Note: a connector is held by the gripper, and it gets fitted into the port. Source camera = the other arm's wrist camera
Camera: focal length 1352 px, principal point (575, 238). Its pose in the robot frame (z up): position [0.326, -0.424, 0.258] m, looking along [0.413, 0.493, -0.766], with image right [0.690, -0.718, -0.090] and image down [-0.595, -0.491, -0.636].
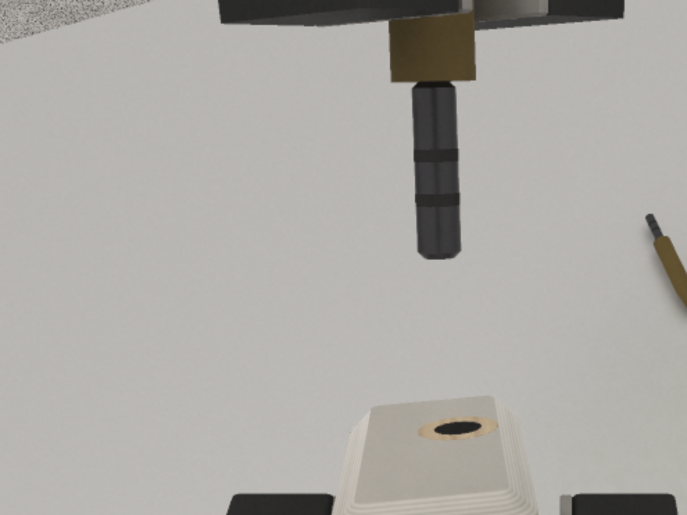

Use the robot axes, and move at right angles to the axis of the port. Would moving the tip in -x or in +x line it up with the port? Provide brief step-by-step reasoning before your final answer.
Move right ≈ 0.4 mm, along [0.77, -0.62, -0.11]
Move away from the camera ≈ 7.9 mm, along [0.41, 0.63, -0.66]
x: 0.4 × 0.77 + 7.9 × 0.41 = 3.5 mm
Answer: +x
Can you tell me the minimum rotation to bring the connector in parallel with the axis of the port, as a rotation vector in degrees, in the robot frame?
[1, -3, 2]
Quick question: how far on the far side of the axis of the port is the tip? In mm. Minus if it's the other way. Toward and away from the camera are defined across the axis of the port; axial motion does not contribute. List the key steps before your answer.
Tip at (439, 257), port at (457, 428)
Gap along the axis ≈ 16.4 mm
Pushed straight in, it lands at (455, 455)
Its miss has a component of 26.8 px towards the camera
Scale that way ≈ 3.37 px/mm
Offset = 26.8 / 3.37 = 8.0 mm
Answer: -8.0
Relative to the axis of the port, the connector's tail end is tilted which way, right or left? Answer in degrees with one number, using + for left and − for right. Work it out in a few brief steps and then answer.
Tip at (439, 257)
10 mm back along its center line: (435, 132)
If it were straight, that would be at (429, 132)
The difference has a component of 6.0 px right
At about 12.73 px/mm, that's 6.0 / 12.73 = 0.5 mm
Its tail end leans asin(0.5 / 10) = 3° that way, so its tip points left
Answer: -3
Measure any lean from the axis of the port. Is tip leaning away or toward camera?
toward
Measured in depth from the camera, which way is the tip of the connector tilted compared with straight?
Toward the camera
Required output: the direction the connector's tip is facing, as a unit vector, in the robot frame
[-0.53, -0.46, -0.71]
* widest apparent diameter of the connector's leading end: 30 px
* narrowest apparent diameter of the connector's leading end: 3 px
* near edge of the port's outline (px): (458, 435)
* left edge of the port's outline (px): (434, 430)
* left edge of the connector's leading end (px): (424, 258)
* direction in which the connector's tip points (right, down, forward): [0.02, 0.99, 0.10]
